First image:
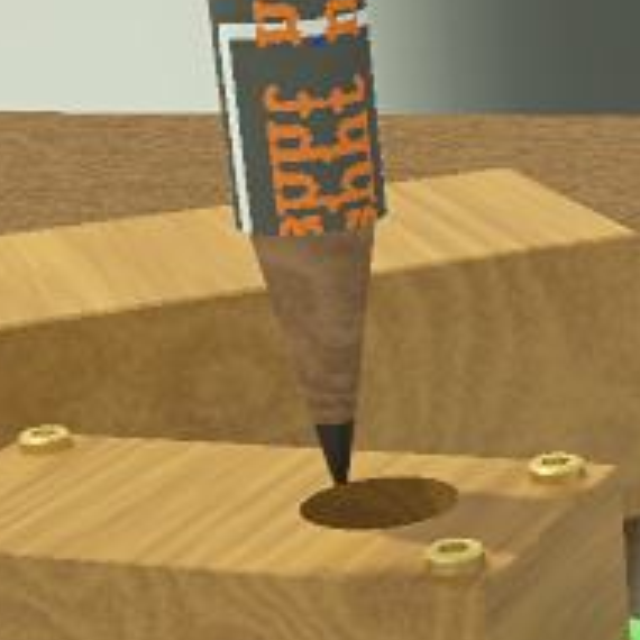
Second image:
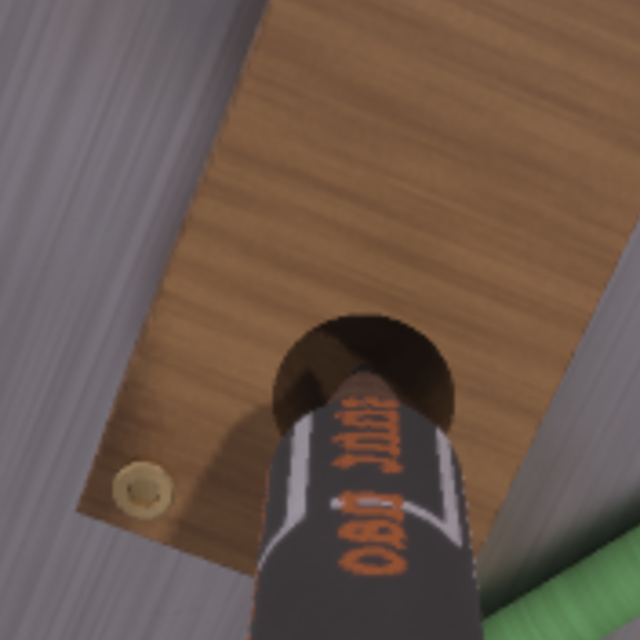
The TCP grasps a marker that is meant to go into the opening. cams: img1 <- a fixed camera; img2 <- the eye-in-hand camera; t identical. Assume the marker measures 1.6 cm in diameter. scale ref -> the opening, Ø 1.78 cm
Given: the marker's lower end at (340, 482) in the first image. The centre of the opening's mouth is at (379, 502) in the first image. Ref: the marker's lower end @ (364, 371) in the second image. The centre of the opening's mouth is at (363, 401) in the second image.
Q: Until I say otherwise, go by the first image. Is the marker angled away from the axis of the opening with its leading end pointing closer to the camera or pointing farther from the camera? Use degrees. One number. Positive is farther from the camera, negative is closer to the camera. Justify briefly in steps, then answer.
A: If it were straight, the marker would be seen about 72° from end-on
It's seen about 72° from end-on
Its rear end leans 72 - 72 = 0°
So: 0

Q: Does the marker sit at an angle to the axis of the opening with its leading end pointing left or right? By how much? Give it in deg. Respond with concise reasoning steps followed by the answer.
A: Leading end at (340, 482)
30 mm back along its center line: (310, 212)
If it were straight, that would be at (310, 212)
The difference has a component of 0.0 px left
At about 9.58 px/mm, that's 0.0 / 9.58 = 0.0 mm
Its rear end leans asin(0.0 / 30) = 0° that way
So: 0°

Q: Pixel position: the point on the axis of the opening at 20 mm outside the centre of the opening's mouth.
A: (361, 326)

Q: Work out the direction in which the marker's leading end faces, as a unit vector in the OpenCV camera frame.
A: [0.06, 0.93, 0.36]

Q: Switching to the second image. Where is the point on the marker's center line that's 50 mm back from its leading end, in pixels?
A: (365, 603)

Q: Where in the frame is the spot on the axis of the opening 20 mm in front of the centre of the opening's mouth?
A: (364, 479)

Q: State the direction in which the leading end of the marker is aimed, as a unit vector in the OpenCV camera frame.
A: [0.00, -0.38, 0.92]

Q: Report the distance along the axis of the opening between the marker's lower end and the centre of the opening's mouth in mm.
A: 2.6 mm

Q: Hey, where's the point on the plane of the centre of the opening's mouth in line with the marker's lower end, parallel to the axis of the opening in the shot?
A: (364, 362)

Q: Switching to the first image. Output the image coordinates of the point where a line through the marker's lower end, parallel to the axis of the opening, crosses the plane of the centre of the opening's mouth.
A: (343, 504)
